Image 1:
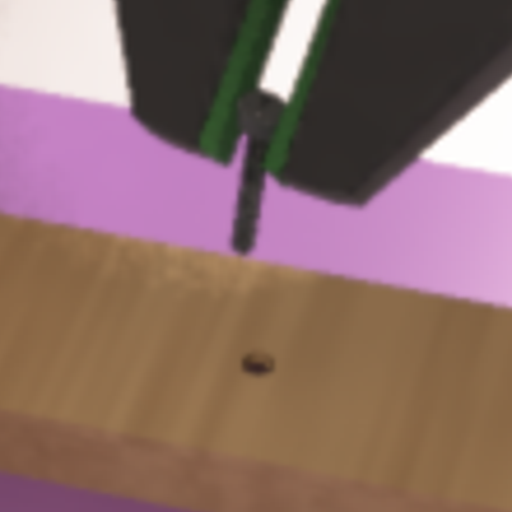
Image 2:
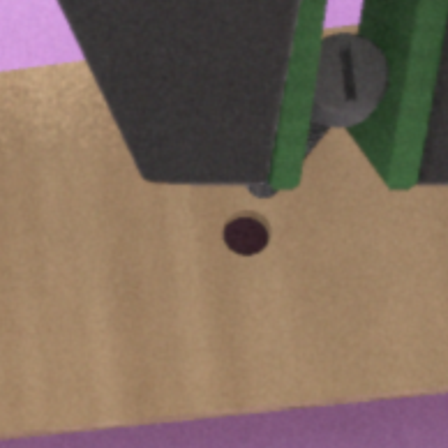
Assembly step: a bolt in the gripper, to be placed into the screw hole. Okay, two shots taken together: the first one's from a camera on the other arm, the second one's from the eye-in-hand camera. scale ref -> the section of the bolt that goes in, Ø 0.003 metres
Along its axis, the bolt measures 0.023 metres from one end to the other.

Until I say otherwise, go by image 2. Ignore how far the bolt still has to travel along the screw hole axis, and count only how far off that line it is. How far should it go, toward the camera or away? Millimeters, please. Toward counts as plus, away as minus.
-2.5 mm
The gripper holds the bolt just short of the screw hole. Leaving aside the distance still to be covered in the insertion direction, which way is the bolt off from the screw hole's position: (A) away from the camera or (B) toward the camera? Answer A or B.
B
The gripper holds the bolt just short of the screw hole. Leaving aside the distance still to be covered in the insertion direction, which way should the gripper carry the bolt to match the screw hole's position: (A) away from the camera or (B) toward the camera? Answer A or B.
A
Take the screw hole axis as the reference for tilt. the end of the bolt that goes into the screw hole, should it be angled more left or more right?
right
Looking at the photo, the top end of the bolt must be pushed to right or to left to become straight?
left
